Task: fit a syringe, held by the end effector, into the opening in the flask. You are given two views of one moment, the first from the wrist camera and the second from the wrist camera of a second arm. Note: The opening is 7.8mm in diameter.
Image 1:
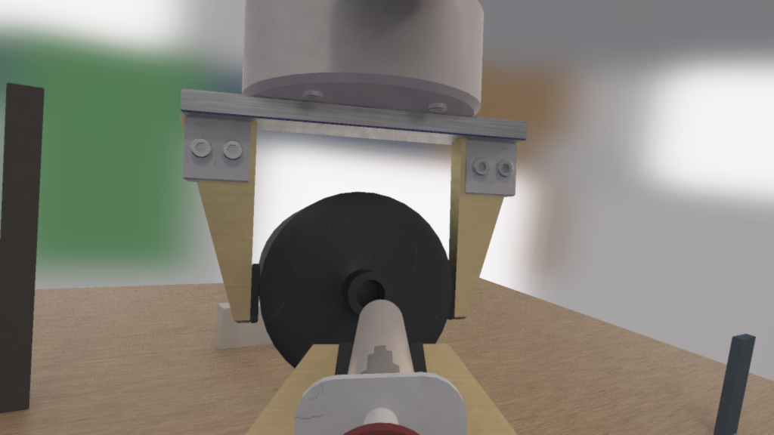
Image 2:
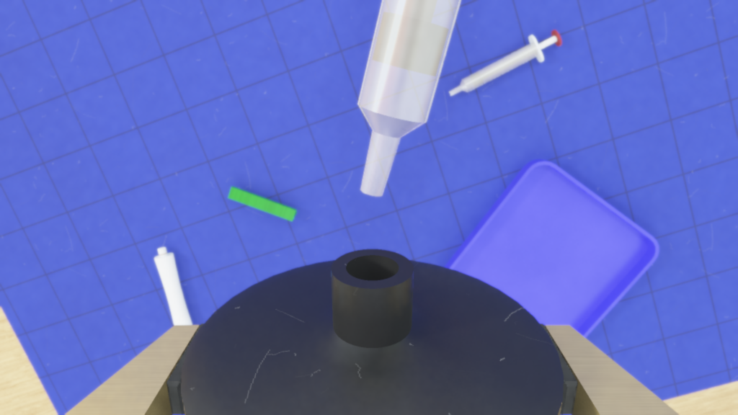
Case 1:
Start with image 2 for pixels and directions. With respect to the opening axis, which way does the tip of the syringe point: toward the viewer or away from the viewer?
toward
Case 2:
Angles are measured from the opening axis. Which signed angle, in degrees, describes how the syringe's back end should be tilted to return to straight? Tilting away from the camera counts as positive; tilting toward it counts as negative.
-3°
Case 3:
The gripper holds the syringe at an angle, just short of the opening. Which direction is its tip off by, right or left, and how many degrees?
Left, 14 degrees
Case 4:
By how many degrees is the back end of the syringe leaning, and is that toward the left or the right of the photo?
14°, toward the right.
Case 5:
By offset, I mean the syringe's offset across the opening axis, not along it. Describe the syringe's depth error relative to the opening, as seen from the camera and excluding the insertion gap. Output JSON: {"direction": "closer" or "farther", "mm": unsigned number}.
{"direction": "farther", "mm": 2.8}
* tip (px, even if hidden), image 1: (380, 311)
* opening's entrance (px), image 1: (370, 294)
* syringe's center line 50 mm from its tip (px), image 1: (381, 377)
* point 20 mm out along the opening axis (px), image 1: (390, 304)
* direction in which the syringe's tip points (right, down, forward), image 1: [-0.02, -0.01, 1.00]
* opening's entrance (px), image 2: (372, 267)
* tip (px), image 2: (371, 192)
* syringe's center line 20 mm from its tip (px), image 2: (408, 51)
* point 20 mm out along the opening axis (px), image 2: (372, 133)
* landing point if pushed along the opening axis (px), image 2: (371, 258)
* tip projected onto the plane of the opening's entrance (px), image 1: (371, 305)
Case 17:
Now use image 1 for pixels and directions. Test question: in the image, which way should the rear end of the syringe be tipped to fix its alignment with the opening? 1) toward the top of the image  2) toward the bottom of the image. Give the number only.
1
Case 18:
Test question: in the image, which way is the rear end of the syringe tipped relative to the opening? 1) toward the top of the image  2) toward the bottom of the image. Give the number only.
2
